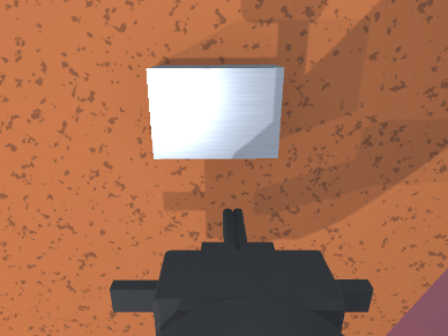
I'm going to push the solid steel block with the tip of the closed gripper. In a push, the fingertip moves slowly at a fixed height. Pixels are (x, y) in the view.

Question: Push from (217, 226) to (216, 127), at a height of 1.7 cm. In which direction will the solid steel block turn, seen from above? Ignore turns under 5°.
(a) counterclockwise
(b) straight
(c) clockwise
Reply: b
